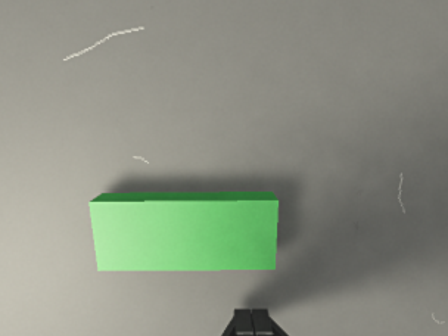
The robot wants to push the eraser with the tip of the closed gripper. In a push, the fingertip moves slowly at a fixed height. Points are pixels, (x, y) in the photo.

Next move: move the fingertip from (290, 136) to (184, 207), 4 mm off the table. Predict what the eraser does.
It slides along with almost no turn.
